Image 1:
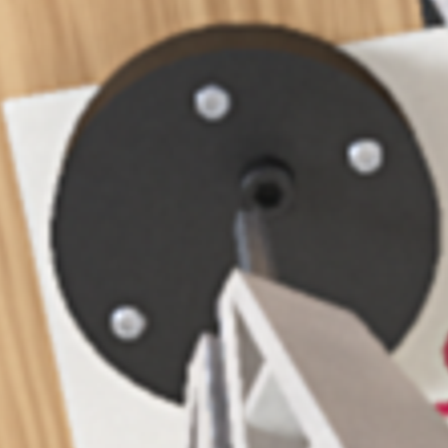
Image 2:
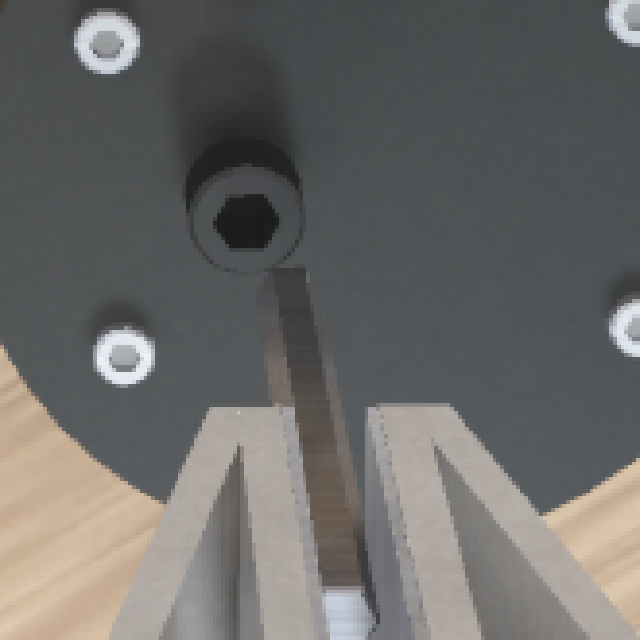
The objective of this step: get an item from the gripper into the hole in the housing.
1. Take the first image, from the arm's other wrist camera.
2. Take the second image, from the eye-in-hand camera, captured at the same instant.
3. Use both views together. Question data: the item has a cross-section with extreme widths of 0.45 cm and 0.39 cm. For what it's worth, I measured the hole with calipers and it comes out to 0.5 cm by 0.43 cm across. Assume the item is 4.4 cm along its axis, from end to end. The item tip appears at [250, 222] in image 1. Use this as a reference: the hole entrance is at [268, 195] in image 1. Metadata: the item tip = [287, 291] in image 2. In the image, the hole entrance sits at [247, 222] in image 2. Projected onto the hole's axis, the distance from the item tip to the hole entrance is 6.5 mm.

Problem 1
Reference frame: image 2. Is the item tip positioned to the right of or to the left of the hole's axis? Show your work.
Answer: Tip at [287, 291], hole at [247, 222]
Gap along the axis ≈ 6.5 mm
Pushed straight in, it lands at [281, 250]
Its miss has a component of 29.6 px to the right
Scale that way ≈ 13.99 px/mm
Offset = 29.6 / 13.99 = 2.1 mm
Final answer: right

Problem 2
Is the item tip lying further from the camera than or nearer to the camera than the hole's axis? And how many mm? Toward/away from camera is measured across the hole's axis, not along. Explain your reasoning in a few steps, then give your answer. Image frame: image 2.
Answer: Image 2: tip at [287, 291], hole at [247, 222]
Image 1: tip at [250, 222], hole at [268, 195]
Let g be the gap along the axis, d the offset away from image 2's camera, and s the offset to the right in image 2
s ≈ 2.1 mm
In image 2 it looks 5.0 mm out along the axis: 0.42 g + 0.91 d - 0.01 s = 5.0
In image 1 it looks 3.5 mm out along the axis: 0.39 g - 0.35 d + 0.85 s = 3.5
Solving: g = 6.6 mm, d = 2.5 mm
Final answer: 2.5 mm further

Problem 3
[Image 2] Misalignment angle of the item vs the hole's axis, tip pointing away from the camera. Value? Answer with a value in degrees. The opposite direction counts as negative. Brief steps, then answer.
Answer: Tip at [287, 291]
30 mm back along its center line: [322, 502]
If it were straight, that would be at [323, 514]
The difference has a component of 12.3 px nearer to the camera
At about 14.96 px/mm, that's 12.3 / 14.96 = 0.8 mm
Its rear end leans asin(0.8 / 30) = 2° that way, so its tip points further from the camera
Final answer: 2
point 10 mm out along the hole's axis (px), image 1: [272, 223]
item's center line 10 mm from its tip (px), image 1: [255, 253]
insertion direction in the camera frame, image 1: [0.01, -0.22, 0.97]
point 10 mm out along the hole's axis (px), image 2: [255, 284]
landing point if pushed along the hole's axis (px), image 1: [248, 204]

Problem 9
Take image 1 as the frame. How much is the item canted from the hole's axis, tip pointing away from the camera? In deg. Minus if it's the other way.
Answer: -1
